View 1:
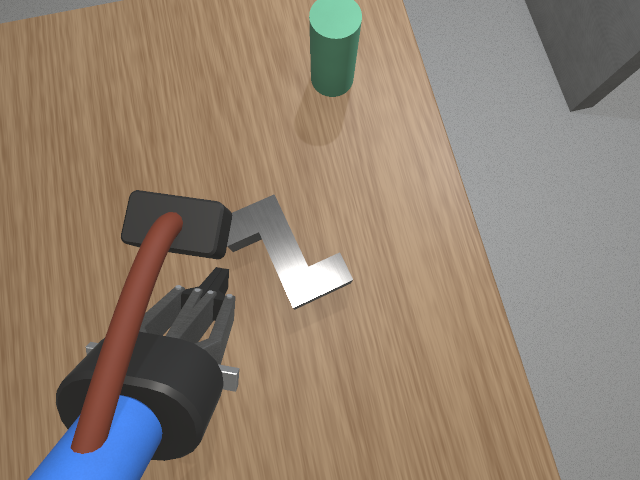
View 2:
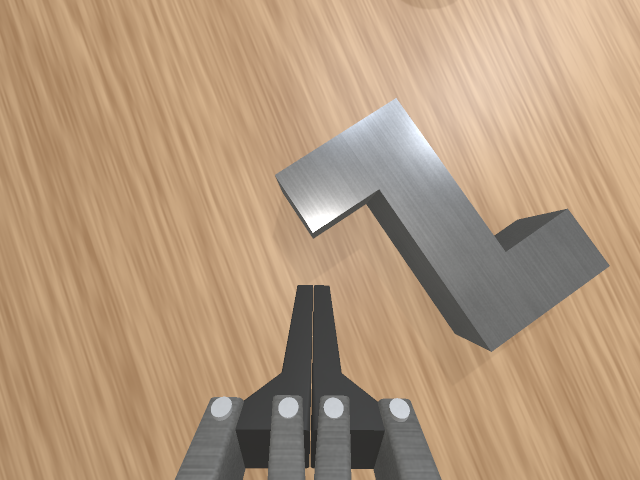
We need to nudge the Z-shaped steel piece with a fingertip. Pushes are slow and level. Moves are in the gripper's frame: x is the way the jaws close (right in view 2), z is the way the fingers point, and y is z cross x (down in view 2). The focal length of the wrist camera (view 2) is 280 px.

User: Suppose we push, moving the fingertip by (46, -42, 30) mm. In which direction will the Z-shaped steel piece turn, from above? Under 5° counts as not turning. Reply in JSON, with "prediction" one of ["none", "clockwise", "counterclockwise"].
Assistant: {"prediction": "clockwise"}

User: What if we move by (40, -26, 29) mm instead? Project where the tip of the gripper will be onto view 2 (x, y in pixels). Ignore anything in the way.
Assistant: (406, 213)

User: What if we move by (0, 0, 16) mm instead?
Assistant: (313, 278)
